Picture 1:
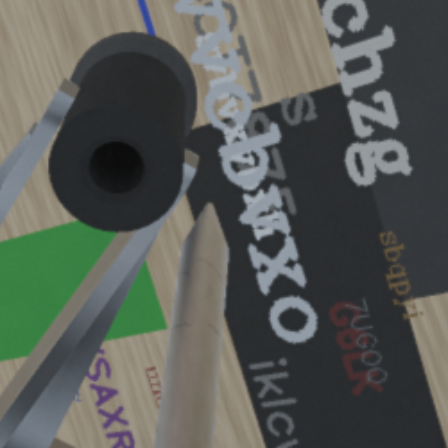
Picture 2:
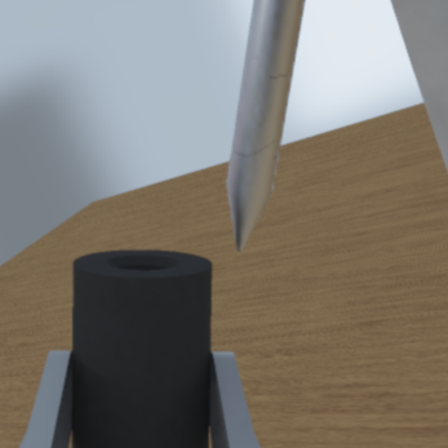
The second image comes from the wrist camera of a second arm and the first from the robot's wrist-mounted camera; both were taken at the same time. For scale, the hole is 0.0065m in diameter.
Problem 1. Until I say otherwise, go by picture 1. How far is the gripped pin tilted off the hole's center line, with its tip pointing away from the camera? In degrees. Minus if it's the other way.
-17
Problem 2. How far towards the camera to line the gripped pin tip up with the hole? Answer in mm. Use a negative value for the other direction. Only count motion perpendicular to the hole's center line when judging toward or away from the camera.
+2.7
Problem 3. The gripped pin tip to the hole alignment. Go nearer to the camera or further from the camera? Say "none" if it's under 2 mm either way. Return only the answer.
nearer
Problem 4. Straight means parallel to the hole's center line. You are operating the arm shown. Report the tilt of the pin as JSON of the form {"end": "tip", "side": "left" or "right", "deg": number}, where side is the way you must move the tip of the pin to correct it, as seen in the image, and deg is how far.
{"end": "tip", "side": "left", "deg": 3}
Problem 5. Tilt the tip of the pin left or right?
Left
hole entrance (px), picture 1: [115, 170]
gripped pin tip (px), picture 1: [209, 205]
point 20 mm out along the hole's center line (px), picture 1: [98, 244]
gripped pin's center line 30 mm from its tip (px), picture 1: [187, 413]
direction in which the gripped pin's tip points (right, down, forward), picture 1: [0.09, -0.65, 0.75]
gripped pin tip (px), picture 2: [239, 250]
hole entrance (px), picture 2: [142, 262]
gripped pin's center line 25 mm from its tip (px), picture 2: [274, 33]
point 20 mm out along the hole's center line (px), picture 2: [144, 82]
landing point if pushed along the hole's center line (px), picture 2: [239, 258]
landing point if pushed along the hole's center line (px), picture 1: [209, 202]
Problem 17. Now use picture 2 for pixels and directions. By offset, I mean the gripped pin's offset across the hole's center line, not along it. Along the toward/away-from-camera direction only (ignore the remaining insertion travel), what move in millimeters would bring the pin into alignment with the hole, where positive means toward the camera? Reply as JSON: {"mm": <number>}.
{"mm": 3.2}
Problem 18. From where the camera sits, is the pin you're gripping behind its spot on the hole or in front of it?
Behind
